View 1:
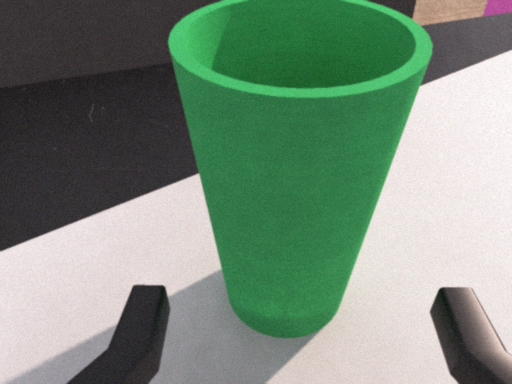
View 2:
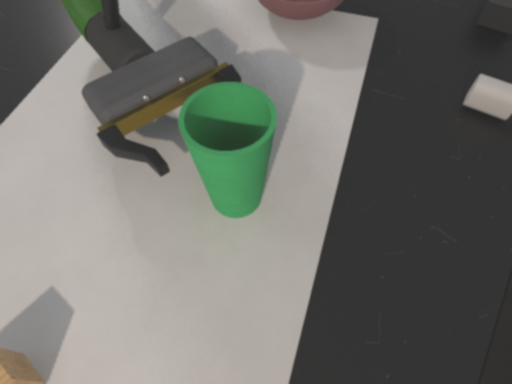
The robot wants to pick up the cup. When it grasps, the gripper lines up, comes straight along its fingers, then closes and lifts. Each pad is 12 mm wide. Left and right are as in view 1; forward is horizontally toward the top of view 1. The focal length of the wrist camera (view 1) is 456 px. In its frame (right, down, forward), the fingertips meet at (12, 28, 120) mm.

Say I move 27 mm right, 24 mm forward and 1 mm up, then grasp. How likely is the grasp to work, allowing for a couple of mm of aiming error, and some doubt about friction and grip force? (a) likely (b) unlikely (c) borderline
b
